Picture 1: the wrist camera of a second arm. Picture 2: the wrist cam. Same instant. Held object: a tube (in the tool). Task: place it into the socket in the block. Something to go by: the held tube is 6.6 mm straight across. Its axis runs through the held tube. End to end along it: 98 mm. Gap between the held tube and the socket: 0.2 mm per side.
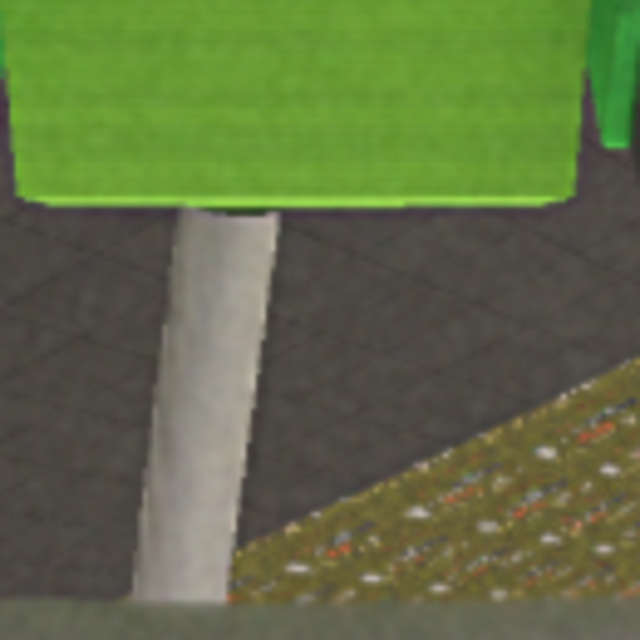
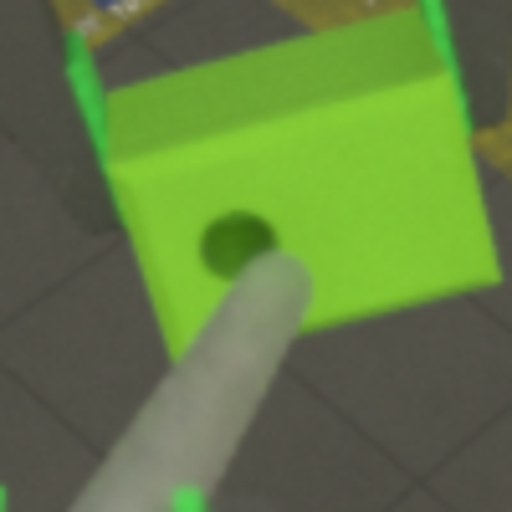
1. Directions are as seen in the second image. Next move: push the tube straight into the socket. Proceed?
Not yet. Tilt the tube's tail end 9 deg right and 14 deg farther from the camera, pivoting on its tip. Shift the tube 2.8 mm left and 1.3 mm closer to the camera. Then guide it straight in.
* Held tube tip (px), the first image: (230, 198)
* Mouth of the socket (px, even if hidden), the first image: (186, 124)
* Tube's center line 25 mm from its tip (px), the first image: (187, 531)
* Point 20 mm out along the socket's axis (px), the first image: (195, 370)
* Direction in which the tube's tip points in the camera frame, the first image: [0.13, -0.97, -0.20]
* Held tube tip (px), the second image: (276, 288)
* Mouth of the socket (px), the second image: (238, 249)
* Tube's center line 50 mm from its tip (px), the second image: (180, 444)
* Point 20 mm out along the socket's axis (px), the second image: (253, 345)
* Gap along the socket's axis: 6.7 mm
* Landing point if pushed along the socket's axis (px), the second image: (270, 257)
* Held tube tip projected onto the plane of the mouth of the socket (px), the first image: (228, 111)
